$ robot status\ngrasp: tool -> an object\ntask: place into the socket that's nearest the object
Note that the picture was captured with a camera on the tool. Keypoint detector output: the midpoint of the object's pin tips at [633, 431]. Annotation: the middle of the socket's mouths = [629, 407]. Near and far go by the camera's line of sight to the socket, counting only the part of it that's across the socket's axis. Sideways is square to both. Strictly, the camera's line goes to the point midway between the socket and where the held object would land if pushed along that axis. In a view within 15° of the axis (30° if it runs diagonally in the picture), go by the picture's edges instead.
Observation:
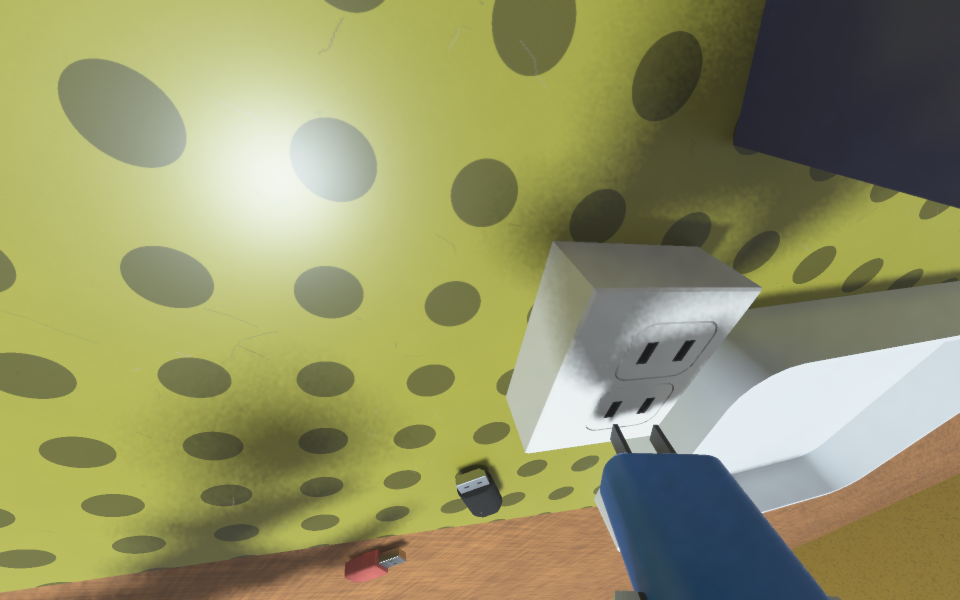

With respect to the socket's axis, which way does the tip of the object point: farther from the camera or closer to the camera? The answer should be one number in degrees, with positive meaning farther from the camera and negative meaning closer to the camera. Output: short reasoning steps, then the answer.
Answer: If it were straight, the object would be seen about 68° from end-on
It's seen about 47° from end-on
Its back end leans 68 - 47 = 21° closer to the camera, so its tip points farther from the camera
Final answer: 21
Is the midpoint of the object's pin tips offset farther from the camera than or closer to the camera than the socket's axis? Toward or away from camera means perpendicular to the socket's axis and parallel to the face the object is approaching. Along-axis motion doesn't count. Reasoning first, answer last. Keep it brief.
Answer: Tip at [633, 431], socket at [629, 407]
Gap along the axis ≈ 5.5 mm
Pushed straight in, it lands at [623, 416]
Its miss has a component of 4.8 px farther from the camera
Scale that way ≈ 1.42 px/mm
Offset = 4.8 / 1.42 = 3.4 mm
Final answer: farther
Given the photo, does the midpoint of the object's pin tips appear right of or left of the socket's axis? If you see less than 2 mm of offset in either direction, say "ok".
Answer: left
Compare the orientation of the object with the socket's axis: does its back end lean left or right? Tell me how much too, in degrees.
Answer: 3° left
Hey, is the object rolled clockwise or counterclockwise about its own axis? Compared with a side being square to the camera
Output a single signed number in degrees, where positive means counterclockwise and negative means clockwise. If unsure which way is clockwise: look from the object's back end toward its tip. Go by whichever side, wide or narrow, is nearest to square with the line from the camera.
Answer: -31
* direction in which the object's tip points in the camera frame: [0.02, -0.37, 0.93]
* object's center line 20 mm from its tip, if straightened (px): [675, 495]
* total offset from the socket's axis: 4.6 mm
